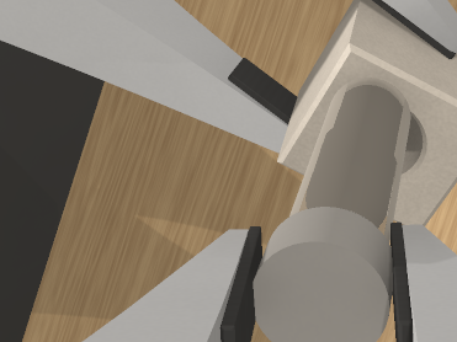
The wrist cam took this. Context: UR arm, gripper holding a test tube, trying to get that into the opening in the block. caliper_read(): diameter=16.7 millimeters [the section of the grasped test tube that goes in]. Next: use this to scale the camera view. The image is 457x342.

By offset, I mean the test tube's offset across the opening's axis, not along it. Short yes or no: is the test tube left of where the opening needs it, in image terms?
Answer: Yes

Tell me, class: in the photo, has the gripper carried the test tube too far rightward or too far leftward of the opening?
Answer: It has carried it too far leftward.

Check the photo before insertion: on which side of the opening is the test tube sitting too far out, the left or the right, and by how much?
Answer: The left, 2 mm

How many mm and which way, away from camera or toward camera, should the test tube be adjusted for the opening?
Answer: 8 mm away from the camera.

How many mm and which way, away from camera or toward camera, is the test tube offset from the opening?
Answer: 8 mm toward the camera.

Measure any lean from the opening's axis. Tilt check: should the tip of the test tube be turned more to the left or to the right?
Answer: left

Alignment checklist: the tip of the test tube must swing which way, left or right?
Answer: left

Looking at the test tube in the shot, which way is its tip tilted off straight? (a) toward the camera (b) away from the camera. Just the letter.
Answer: b

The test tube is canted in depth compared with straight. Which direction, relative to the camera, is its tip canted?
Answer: Away from the camera
